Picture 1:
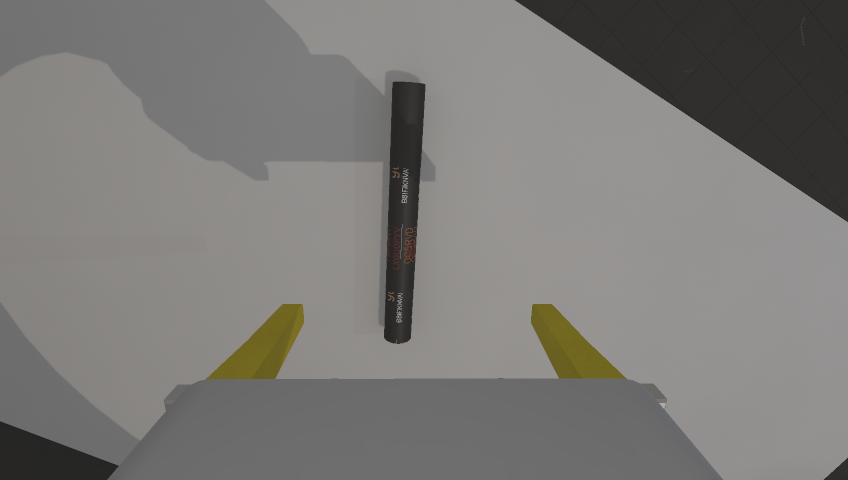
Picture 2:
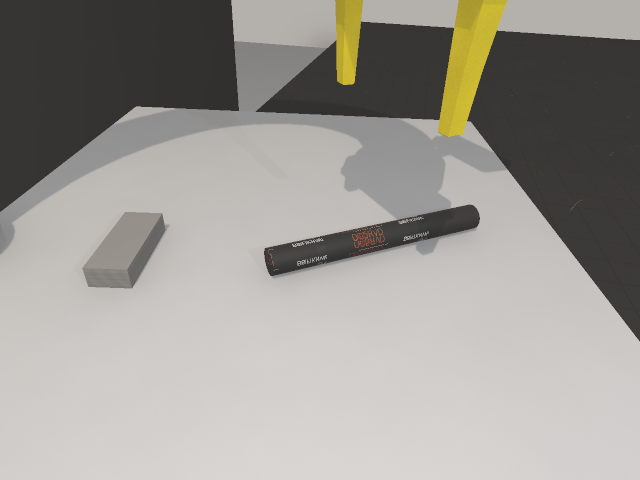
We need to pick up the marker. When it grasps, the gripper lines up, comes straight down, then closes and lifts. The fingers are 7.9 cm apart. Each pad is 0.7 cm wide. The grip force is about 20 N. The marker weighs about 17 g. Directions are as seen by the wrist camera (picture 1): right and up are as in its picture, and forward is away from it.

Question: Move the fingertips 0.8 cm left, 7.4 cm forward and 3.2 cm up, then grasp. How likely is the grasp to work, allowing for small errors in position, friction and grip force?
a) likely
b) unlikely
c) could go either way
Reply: c
